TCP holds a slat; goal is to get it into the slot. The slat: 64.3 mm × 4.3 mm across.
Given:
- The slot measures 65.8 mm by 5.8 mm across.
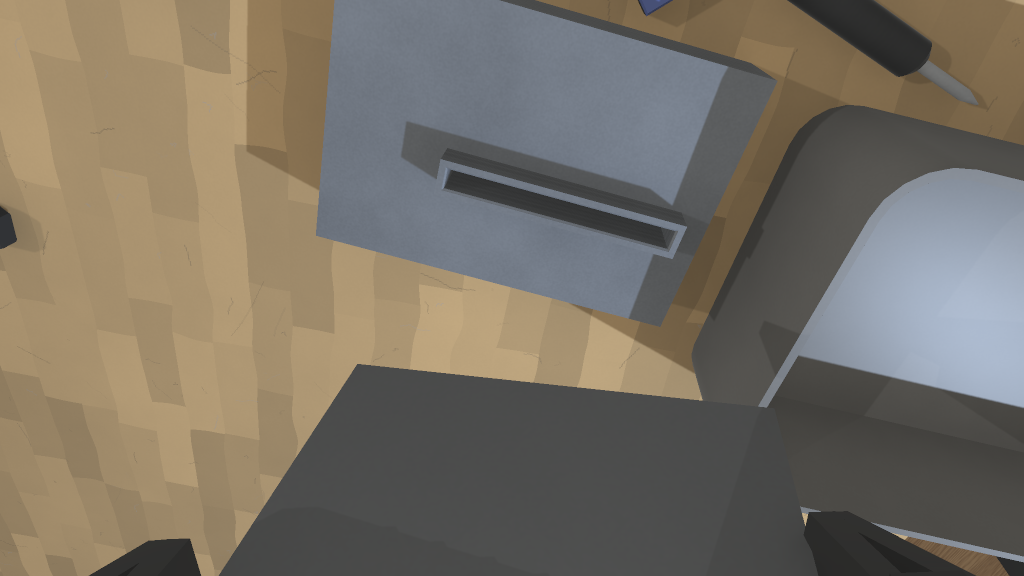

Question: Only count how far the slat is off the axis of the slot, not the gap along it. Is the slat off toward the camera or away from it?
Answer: toward

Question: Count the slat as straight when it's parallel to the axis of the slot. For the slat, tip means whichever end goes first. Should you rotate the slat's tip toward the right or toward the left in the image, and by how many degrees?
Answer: Toward the left, 6°

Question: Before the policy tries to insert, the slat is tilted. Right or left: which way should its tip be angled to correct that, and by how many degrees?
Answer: Left, 6 degrees

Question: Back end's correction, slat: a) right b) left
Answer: a

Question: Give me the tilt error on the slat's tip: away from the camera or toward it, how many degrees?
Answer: Toward the camera, 2°

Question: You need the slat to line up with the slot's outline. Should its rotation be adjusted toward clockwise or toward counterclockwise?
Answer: It should be adjusted toward clockwise.

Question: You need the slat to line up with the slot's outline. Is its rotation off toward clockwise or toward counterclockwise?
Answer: It's off toward counterclockwise.

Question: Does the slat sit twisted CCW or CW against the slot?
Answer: It sits twisted 16° CCW.
